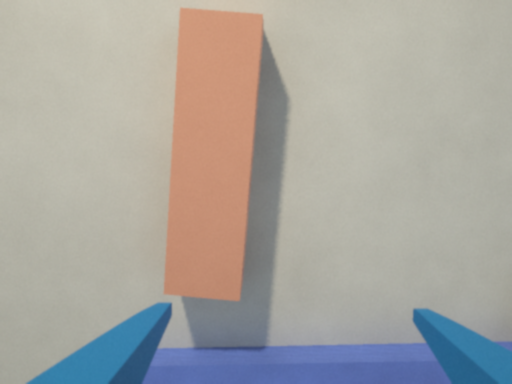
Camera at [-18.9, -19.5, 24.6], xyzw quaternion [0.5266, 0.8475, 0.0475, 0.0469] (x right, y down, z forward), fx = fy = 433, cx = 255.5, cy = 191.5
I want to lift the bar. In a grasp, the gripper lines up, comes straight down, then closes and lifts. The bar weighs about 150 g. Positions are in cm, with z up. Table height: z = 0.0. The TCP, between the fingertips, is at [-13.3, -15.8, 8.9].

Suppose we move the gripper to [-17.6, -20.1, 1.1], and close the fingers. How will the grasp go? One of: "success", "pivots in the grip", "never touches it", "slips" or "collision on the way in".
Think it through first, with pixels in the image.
Open fingertips: [166, 150] and [334, 152]
Their height above the table: 1.1 cm
Way in: clear.
The fingers overlap it by 1.8 cm from their tips.
Width at the pads: 4.0 cm
Once gripped, the pads press on it head-on.
Weight: about 150 g
Center of mass: [214, 158], 0.4 cm horizontally from the middle of where it's gripped
The pads can hold that.
Answer: success

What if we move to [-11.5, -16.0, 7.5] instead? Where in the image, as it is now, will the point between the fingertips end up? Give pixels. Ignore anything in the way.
[265, 333]

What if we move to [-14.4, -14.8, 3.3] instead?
[313, 256]

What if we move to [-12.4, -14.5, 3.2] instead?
[300, 292]

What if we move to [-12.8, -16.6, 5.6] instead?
[266, 284]

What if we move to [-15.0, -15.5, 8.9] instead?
[319, 278]

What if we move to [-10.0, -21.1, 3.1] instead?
[165, 276]

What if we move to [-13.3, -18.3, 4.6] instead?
[240, 251]

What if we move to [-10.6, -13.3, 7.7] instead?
[313, 381]
